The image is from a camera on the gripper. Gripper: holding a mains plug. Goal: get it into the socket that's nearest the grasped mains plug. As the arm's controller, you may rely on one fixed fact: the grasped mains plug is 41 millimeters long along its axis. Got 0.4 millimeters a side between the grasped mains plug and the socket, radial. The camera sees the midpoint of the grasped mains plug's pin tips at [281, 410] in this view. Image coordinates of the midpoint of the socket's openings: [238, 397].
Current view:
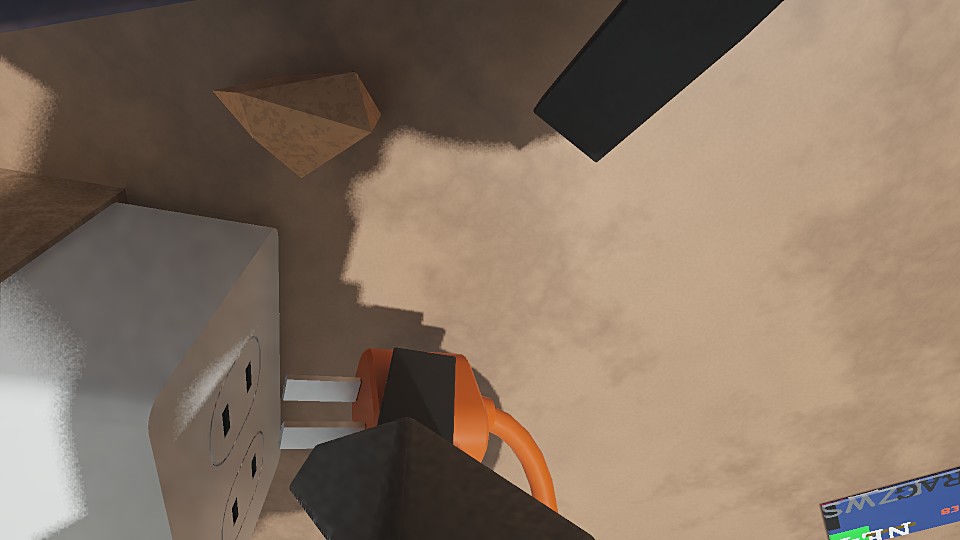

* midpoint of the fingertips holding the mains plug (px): [415, 402]
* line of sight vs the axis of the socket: 74 degrees
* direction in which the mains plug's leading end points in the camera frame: [-0.92, -0.13, -0.37]
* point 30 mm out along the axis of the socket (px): [374, 414]
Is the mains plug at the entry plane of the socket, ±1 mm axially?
no
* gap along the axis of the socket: 11 mm
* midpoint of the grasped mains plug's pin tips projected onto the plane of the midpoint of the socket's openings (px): [224, 403]
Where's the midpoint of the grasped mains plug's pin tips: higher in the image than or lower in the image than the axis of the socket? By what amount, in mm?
lower, 1 mm
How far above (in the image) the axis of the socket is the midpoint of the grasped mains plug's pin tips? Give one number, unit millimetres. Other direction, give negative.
-1
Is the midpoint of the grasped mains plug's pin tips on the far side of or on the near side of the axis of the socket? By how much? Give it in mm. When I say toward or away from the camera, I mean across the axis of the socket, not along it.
near side, 9 mm
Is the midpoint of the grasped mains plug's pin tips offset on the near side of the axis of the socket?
yes
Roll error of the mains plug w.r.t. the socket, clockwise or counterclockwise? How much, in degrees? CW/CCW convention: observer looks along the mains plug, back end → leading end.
clockwise, 2 degrees
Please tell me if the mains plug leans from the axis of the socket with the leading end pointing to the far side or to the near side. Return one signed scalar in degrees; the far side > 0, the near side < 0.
-14
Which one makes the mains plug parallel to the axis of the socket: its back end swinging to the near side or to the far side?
near side
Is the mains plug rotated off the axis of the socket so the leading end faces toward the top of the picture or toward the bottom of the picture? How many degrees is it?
down, 6 degrees
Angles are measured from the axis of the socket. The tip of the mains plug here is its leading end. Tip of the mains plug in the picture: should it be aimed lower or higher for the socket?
higher
